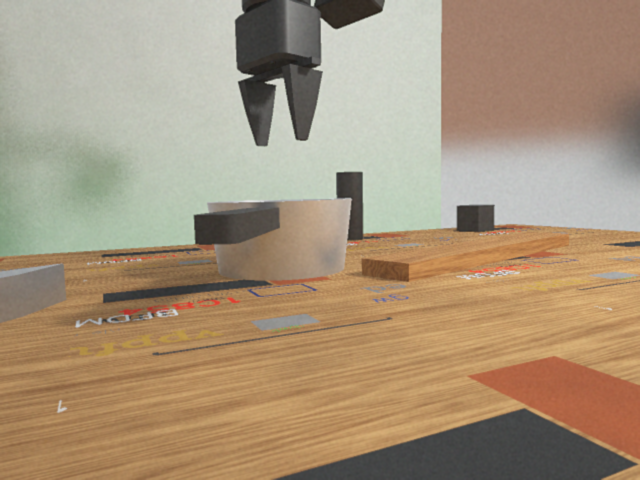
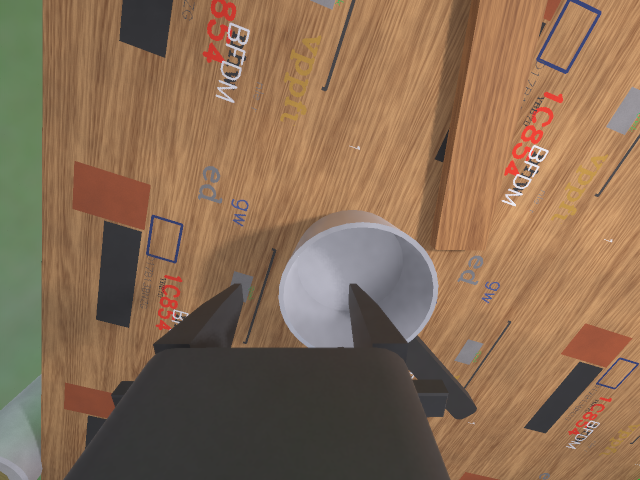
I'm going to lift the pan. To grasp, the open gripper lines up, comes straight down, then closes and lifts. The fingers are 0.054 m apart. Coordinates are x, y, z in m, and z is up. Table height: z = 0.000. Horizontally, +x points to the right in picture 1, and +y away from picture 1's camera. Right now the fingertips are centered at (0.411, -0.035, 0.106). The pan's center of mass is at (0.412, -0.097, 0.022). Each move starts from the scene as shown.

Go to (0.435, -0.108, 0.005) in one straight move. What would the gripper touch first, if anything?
The pan

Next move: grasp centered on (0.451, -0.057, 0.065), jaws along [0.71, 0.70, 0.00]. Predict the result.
The fingers miss it, and close on air.

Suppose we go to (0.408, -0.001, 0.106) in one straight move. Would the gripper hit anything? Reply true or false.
false

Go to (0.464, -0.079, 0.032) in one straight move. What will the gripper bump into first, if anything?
The pan
